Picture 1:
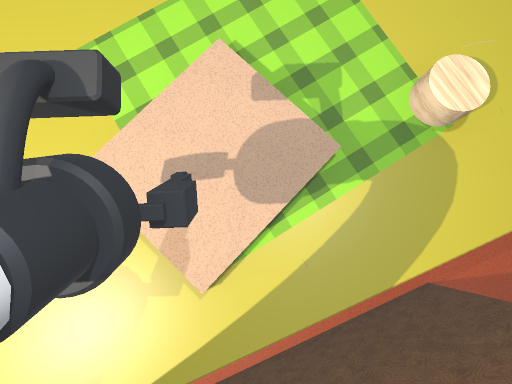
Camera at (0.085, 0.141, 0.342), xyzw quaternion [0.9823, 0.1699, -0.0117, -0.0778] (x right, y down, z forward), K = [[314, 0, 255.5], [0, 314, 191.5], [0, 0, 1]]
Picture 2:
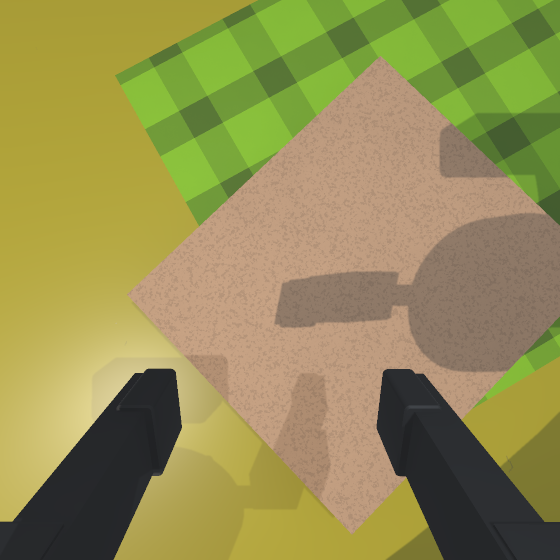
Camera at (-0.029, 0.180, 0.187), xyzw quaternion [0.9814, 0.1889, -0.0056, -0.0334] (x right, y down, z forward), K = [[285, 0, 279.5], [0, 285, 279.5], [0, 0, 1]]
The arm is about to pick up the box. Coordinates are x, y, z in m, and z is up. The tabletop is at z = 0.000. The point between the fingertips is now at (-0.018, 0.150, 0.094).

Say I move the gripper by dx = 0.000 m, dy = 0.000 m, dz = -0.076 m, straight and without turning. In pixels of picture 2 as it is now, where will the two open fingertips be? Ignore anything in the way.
(225, 353) and (333, 354)

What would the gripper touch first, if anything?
The box

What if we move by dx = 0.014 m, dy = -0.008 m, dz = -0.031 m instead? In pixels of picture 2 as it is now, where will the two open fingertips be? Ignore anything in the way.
(228, 403) and (377, 404)

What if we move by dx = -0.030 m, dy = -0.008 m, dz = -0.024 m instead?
(123, 370) and (280, 370)

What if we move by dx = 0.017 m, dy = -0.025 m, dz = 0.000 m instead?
(198, 499) and (402, 499)

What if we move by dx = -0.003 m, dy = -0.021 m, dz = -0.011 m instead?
(157, 442) and (337, 442)
